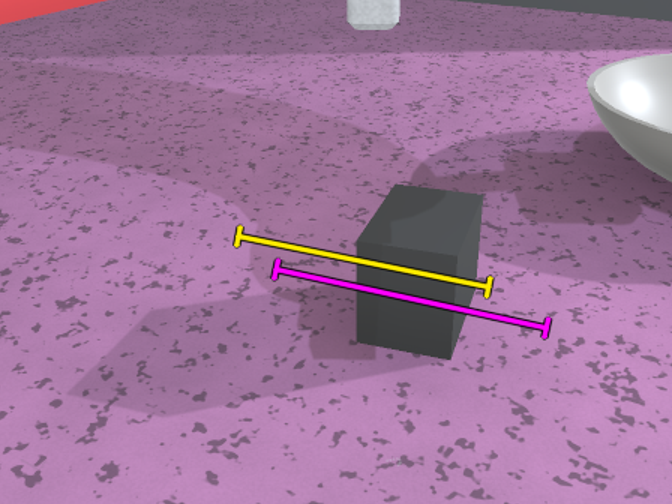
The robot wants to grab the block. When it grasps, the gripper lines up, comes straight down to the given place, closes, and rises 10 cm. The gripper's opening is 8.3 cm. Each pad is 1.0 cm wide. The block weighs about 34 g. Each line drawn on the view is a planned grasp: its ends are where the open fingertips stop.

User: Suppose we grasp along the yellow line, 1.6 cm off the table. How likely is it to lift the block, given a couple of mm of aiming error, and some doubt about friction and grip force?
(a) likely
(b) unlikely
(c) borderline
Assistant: a
